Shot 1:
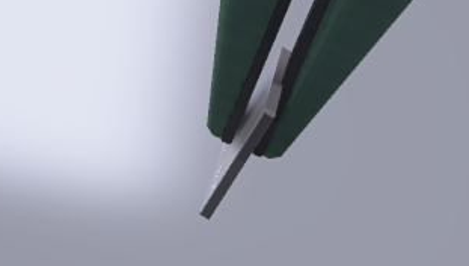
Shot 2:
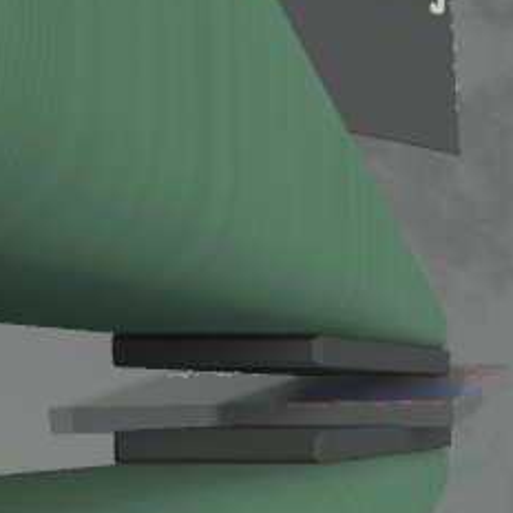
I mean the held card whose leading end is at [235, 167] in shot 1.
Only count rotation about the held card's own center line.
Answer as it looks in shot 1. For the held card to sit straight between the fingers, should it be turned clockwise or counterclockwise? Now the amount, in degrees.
Counterclockwise, 8 degrees
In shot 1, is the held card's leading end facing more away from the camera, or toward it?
Toward
